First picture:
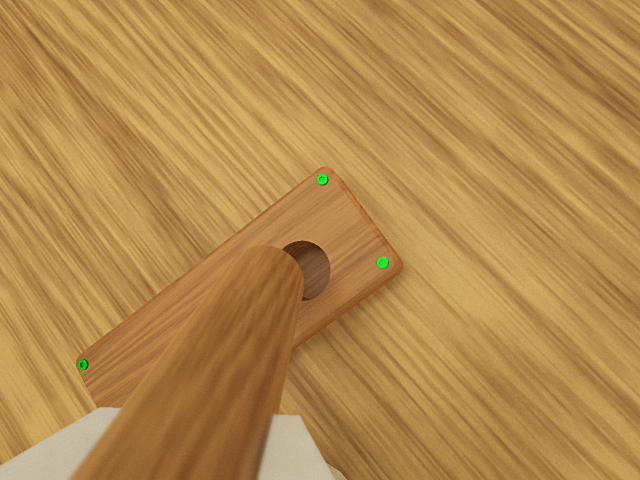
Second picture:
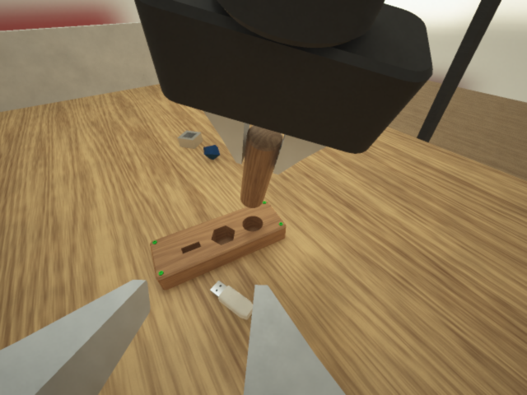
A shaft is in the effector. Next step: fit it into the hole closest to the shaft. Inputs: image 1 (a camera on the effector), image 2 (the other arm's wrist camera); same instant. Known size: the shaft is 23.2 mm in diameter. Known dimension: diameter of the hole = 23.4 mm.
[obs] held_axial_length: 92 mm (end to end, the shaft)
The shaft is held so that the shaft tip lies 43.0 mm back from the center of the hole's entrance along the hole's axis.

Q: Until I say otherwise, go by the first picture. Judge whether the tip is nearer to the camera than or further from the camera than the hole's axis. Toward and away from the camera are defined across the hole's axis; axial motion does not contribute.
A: Nearer
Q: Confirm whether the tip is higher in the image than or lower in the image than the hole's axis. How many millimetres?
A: 4.5 mm lower
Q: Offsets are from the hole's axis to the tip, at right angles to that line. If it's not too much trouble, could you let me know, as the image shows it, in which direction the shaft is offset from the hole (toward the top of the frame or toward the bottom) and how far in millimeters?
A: Toward the bottom of the frame, 4.5 mm
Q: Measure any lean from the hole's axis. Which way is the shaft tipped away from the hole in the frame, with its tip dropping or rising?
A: rising
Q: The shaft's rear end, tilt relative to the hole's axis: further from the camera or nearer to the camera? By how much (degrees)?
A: 14° nearer
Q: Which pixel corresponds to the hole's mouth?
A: [301, 270]
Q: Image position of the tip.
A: [265, 281]
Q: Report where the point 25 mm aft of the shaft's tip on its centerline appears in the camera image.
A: [249, 316]
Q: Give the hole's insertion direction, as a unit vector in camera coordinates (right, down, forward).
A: [0.24, 0.10, 0.97]
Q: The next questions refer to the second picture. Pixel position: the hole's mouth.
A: [252, 223]
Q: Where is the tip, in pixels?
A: [251, 198]
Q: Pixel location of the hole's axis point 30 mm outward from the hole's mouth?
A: [251, 204]
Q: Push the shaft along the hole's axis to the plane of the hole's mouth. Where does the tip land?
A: [253, 226]
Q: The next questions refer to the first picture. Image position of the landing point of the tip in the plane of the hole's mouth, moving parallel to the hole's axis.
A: [306, 282]
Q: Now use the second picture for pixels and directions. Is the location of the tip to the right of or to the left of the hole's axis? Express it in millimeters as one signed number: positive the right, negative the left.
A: 1.0
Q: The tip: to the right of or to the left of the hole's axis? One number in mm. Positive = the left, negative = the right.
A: -1.0
